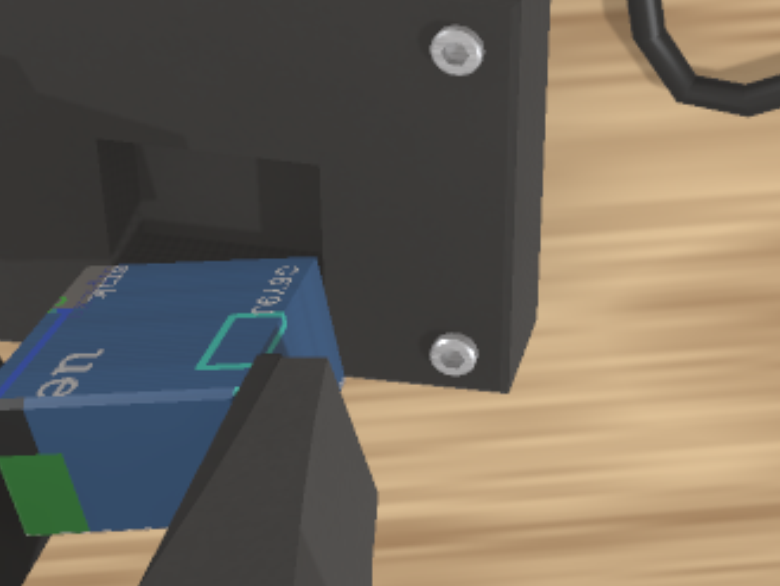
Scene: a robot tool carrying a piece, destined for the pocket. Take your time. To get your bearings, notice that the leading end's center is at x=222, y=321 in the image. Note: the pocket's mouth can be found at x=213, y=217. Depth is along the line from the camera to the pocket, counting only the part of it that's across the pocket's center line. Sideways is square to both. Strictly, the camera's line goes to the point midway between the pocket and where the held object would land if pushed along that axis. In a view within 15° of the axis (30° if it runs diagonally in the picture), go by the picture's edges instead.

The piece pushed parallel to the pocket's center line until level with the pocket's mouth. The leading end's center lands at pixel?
x=276, y=248
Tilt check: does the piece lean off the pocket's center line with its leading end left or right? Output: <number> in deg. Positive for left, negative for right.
+2.0
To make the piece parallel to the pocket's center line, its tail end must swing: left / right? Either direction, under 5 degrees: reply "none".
none
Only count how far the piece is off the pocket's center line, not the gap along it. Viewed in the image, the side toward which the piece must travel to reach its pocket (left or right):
Left
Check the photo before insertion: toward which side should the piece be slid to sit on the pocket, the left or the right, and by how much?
The left, 6.5 mm
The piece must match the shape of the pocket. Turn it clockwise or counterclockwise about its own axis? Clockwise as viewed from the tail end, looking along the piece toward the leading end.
clockwise
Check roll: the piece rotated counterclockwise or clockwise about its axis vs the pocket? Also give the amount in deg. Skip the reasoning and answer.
counterclockwise, 9.2 degrees
